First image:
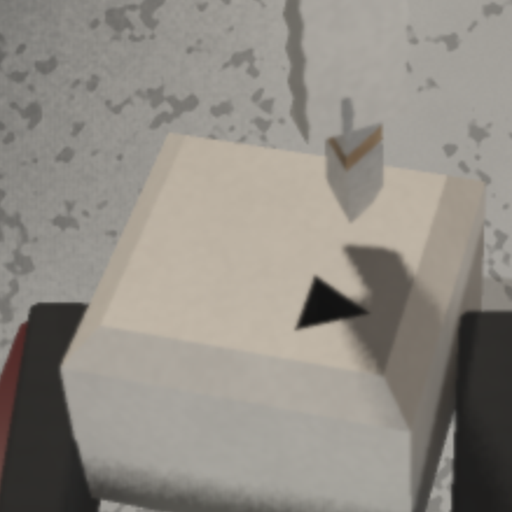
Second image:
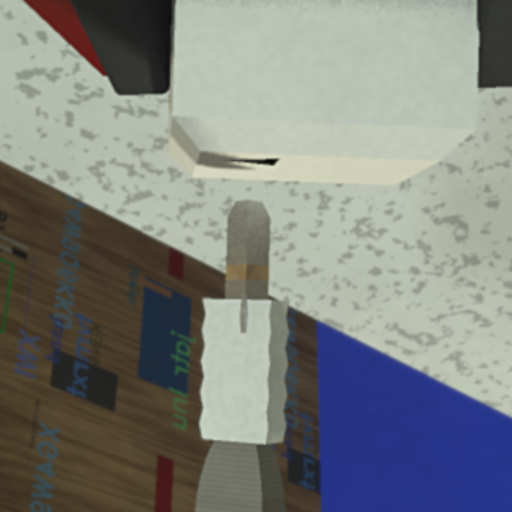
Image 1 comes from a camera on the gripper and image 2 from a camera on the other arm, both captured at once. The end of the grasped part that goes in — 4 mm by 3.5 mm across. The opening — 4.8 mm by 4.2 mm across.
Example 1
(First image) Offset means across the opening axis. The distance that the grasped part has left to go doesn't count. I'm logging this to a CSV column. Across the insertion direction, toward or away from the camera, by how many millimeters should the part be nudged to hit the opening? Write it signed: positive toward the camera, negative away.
6
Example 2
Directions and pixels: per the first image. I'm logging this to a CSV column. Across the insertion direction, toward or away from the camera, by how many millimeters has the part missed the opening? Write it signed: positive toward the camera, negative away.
-6
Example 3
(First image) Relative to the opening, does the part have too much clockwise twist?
No.
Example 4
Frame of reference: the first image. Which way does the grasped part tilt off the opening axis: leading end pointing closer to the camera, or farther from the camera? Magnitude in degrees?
0 degrees
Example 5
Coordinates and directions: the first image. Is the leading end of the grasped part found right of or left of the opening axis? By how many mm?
2 mm right
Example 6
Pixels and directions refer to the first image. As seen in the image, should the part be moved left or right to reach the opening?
Left
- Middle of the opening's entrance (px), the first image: [326, 305]
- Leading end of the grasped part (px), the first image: [353, 209]
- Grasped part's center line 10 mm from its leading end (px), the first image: [349, 103]
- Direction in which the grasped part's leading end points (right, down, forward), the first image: [0.05, 0.69, 0.73]
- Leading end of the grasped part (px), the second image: [248, 200]
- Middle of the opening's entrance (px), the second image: [259, 161]
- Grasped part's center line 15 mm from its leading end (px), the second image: [244, 364]
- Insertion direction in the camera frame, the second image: [0.03, -1.00, -0.01]
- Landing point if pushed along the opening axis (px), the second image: [249, 170]
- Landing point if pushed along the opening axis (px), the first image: [354, 237]
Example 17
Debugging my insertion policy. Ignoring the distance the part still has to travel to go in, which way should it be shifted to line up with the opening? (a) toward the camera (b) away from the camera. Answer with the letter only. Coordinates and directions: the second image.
a
